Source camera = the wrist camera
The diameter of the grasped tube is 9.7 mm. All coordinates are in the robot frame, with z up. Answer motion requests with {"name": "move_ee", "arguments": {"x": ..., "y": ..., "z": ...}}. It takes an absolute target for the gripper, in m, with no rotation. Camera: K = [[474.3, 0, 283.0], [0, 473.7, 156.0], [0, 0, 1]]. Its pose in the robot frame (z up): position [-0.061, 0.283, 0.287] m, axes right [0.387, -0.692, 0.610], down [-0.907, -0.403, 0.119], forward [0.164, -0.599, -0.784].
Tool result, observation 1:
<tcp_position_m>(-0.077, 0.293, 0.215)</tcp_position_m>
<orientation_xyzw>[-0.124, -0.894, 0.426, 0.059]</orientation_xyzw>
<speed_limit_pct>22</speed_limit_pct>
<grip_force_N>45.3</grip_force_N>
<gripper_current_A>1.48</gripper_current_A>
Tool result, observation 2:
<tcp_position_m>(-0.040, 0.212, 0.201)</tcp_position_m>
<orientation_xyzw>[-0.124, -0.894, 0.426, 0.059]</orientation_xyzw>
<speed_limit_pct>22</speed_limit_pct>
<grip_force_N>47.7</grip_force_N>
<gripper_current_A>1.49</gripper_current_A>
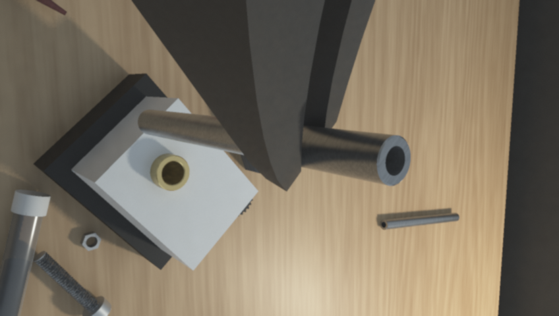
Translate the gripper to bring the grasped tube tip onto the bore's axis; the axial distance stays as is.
{"name": "move_ee", "arguments": {"x": -0.052, "y": 0.176, "z": 0.201}}
